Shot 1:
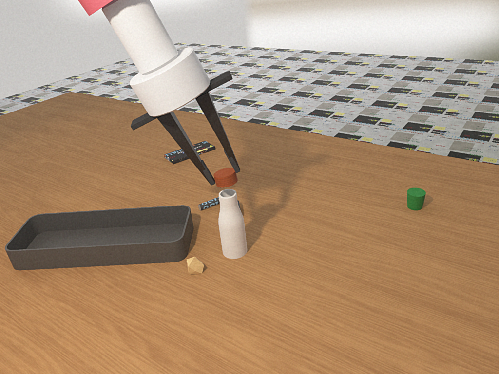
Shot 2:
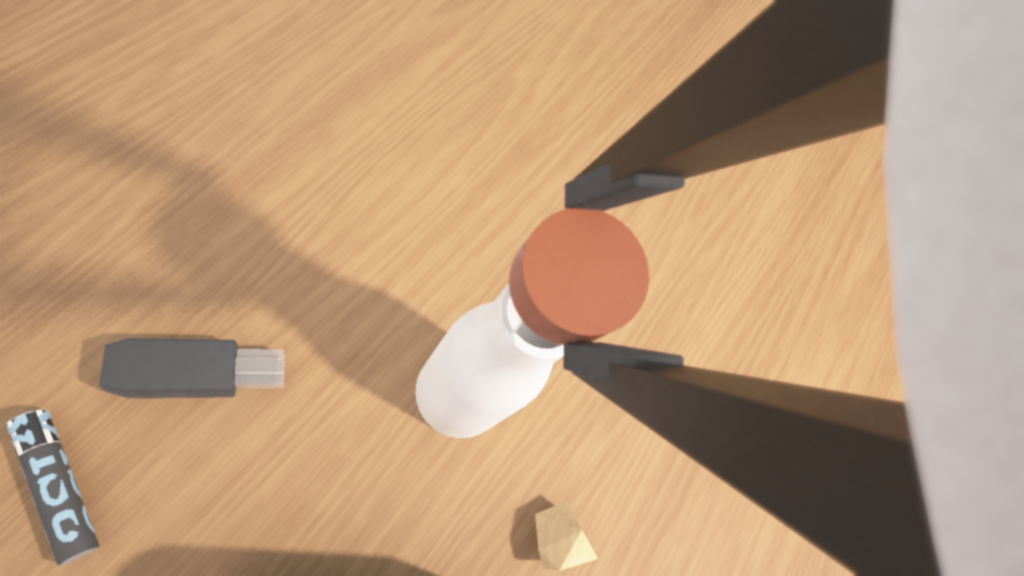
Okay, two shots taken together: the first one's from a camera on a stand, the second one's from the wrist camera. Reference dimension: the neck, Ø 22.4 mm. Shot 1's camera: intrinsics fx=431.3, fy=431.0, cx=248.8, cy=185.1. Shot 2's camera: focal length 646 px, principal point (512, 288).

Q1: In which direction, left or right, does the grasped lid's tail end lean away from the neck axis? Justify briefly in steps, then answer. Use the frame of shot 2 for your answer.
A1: Leading end at (567, 285)
10 mm back along its center line: (581, 274)
If it were straight, that would be at (585, 268)
The difference has a component of 3.3 px left
At about 4.42 px/mm, that's 3.3 / 4.42 = 0.7 mm
Its tail end leans asin(0.7 / 10) = 4° that way, so its leading end points right
So: Left
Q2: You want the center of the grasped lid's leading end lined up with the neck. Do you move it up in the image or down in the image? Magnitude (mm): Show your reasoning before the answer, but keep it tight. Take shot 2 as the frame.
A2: Leading end at (567, 285), neck at (543, 313)
Gap along the axis ≈ 15.5 mm
Pushed straight on, it lands at (544, 308)
Its miss has a component of 4.6 px up in the image
Scale that way ≈ 3.82 px/mm
Offset = 4.6 / 3.82 = 1.2 mm
So: Down, 1.2 mm
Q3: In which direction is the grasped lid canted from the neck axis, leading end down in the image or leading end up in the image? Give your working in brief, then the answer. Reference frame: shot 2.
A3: Leading end at (567, 285)
10 mm back along its center line: (581, 274)
If it were straight, that would be at (585, 268)
The difference has a component of 5.8 px down in the image
At about 4.35 px/mm, that's 5.8 / 4.35 = 1.3 mm
Its tail end leans asin(1.3 / 10) = 7° that way, so its leading end points up in the image
So: Up
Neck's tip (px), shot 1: (227, 193)
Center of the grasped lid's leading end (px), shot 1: (227, 182)
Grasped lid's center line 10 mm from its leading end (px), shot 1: (225, 175)
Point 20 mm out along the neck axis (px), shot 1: (225, 179)
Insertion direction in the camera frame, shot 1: [0.09, 0.87, 0.49]
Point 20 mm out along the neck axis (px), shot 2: (574, 283)
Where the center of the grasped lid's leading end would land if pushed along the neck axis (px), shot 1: (228, 193)
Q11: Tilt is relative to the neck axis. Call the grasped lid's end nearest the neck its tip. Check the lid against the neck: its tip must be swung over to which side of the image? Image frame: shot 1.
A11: Left
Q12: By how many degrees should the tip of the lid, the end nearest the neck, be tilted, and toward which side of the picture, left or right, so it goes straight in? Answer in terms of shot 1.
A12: 7° to the left
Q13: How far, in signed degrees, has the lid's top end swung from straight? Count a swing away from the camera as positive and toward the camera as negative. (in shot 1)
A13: +5°
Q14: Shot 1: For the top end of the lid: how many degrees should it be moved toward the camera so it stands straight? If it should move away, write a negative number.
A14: +5°
